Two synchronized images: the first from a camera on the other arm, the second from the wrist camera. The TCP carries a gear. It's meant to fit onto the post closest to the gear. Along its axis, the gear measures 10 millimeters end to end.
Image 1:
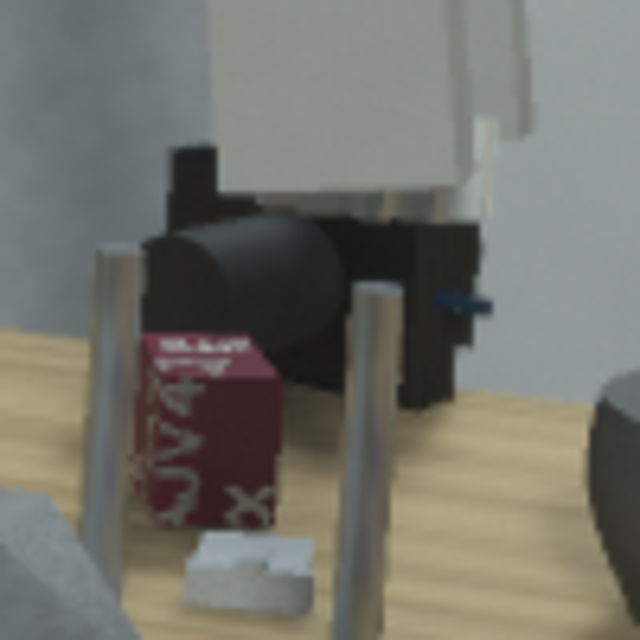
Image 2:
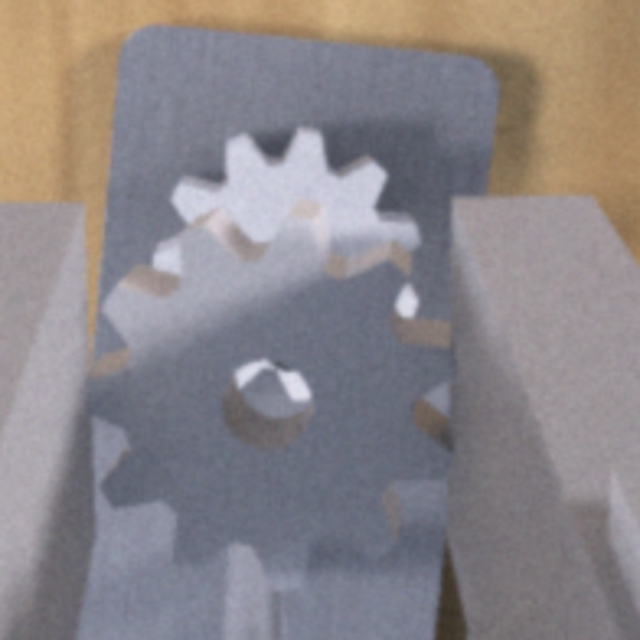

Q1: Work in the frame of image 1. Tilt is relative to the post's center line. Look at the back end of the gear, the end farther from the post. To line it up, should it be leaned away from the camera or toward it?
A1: Toward it
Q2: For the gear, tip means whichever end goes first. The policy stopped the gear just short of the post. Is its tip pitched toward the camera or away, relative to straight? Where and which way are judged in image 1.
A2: Its tip is pitched toward the camera.
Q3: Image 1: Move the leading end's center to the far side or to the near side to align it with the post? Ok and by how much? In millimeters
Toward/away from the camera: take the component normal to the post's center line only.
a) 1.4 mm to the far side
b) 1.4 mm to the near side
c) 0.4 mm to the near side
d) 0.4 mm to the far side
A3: b
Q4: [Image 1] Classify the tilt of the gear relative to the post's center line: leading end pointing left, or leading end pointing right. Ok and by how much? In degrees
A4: 0.0°
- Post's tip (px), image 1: x=378, y=287
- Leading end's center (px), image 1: x=370, y=208
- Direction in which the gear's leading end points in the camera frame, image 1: [-0.07, 0.99, -0.09]
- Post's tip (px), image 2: x=293, y=336
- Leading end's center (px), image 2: x=279, y=376
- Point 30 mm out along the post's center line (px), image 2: x=300, y=414
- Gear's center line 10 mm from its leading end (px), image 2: x=266, y=405
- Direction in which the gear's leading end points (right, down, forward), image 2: [0.11, -0.18, 0.98]
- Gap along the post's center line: 7.7 mm
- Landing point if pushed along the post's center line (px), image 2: x=278, y=358
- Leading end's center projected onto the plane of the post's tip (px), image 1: x=366, y=283
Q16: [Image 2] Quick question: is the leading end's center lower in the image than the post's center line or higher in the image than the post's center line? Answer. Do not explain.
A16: Lower
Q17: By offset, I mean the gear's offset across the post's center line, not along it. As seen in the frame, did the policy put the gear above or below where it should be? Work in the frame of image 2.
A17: Below
